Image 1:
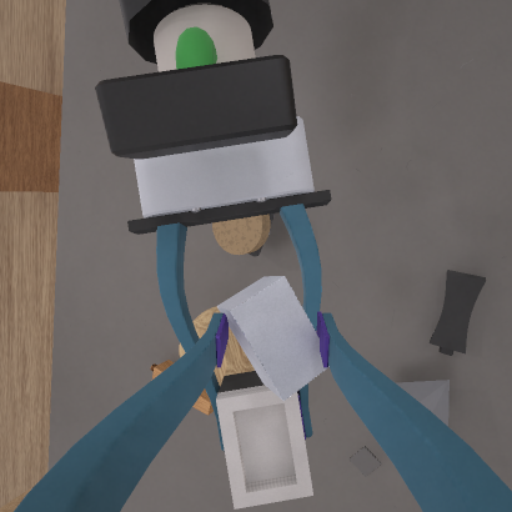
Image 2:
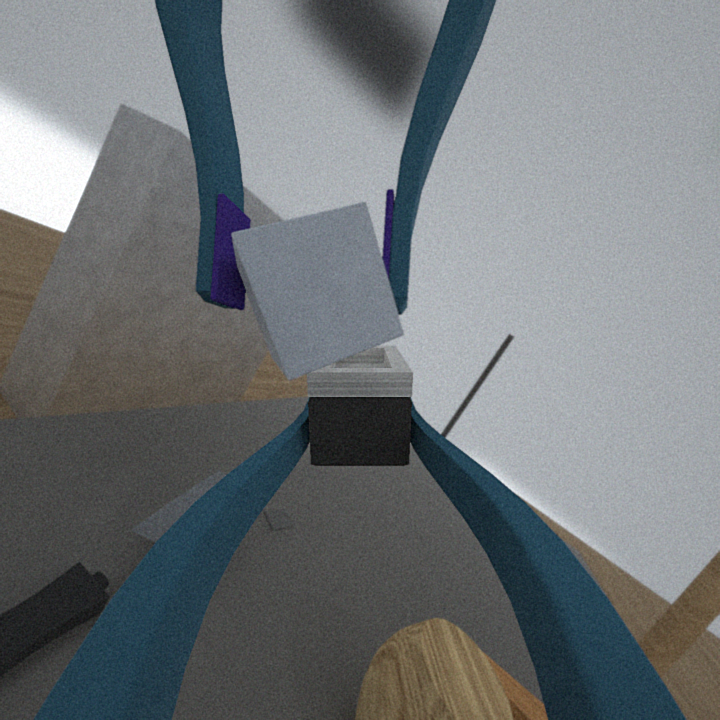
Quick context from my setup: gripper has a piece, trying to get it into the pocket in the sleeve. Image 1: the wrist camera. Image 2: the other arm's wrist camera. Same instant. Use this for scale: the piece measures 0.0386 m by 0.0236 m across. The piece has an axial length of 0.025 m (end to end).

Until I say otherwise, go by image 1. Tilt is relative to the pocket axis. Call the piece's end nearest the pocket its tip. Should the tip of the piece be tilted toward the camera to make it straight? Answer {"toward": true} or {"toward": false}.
{"toward": true}

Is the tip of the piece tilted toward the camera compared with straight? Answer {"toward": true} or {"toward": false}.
{"toward": false}

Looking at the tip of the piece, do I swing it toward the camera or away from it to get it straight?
Toward

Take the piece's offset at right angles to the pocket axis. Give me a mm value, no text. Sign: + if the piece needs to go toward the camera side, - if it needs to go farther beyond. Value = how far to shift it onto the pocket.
-58.5

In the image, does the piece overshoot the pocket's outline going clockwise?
No.

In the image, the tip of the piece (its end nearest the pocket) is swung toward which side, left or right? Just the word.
left

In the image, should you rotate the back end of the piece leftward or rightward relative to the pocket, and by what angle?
Leftward, 17.5°

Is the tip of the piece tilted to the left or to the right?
The tip is tilted to the left.

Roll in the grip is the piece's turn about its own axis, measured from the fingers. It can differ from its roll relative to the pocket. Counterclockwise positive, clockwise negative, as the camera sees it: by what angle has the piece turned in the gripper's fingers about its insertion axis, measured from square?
31.2°

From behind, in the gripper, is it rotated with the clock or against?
against

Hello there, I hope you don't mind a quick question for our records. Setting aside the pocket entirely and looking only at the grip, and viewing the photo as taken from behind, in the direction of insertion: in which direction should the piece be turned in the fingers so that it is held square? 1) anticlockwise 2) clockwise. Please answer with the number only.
2
